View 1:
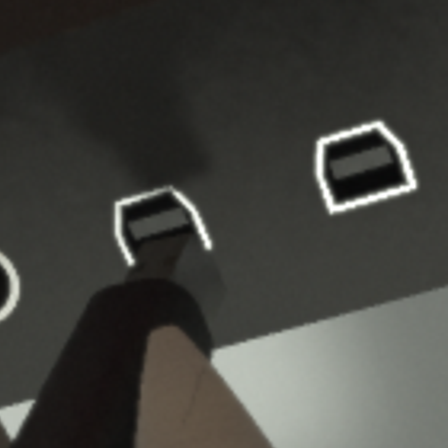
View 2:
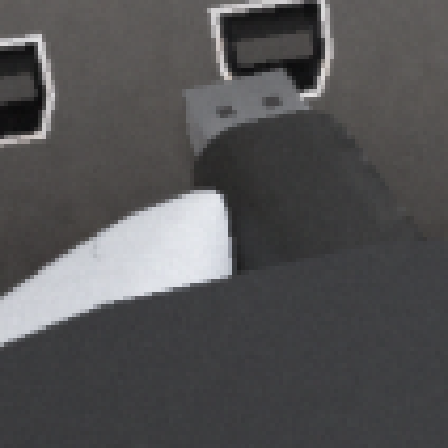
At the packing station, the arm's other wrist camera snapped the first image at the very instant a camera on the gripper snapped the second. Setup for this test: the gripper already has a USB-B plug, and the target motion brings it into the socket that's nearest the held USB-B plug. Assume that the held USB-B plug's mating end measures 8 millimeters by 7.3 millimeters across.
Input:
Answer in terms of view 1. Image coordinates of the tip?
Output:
(180, 266)
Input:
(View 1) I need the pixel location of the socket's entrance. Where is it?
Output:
(157, 227)
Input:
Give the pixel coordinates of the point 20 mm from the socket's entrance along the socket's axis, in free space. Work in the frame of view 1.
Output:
(143, 330)
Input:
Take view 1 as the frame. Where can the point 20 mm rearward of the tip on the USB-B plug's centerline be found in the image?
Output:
(129, 374)
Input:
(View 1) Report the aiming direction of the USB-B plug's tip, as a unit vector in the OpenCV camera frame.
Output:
[0.25, -0.55, 0.80]
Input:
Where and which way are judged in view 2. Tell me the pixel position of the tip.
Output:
(238, 121)
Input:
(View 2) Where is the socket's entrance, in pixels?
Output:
(274, 51)
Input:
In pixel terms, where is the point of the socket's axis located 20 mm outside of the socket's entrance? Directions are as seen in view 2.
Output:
(294, 134)
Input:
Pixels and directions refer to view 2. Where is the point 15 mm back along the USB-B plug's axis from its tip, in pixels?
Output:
(286, 205)
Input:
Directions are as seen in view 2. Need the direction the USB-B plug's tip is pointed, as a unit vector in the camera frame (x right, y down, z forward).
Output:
[-0.28, -0.48, 0.83]
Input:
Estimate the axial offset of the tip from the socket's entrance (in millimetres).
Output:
11.9
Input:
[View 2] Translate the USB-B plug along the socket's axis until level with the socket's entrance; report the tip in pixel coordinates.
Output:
(230, 72)
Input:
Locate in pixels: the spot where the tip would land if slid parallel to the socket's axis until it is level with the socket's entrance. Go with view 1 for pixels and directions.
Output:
(186, 207)
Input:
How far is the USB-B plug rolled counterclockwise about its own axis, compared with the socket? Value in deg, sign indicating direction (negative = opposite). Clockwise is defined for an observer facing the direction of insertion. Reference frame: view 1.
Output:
0
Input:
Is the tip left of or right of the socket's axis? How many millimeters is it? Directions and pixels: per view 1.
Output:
2.9 mm right
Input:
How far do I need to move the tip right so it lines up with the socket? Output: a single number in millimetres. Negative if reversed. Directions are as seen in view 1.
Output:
-2.9
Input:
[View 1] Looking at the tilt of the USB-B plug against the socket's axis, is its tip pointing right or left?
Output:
right
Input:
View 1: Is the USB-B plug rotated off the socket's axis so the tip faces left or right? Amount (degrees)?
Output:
11° right
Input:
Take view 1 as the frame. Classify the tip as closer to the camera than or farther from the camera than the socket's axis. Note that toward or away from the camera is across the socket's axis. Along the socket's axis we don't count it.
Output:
closer
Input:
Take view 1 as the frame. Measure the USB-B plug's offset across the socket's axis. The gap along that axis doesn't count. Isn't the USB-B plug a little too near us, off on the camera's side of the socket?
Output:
Yes
